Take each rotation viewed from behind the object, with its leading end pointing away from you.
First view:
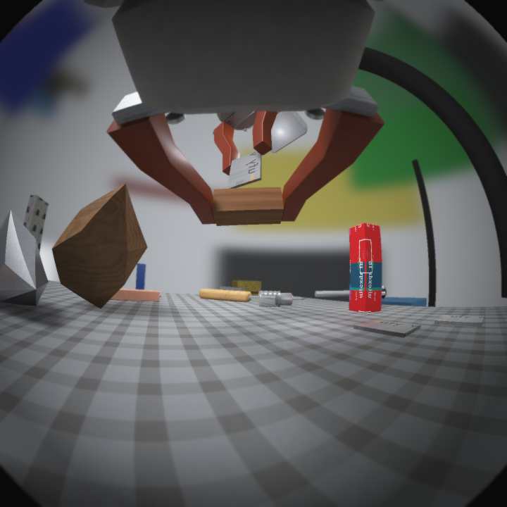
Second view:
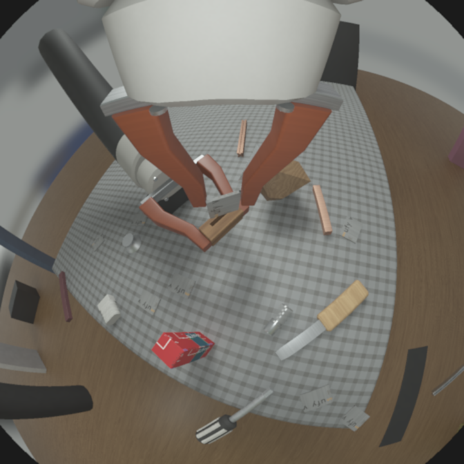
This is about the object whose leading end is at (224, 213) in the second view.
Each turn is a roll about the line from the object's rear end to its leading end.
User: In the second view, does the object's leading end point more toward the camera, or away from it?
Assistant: Away

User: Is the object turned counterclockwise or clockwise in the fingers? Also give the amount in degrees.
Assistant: 17.3° counterclockwise

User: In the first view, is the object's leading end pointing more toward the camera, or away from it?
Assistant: Toward
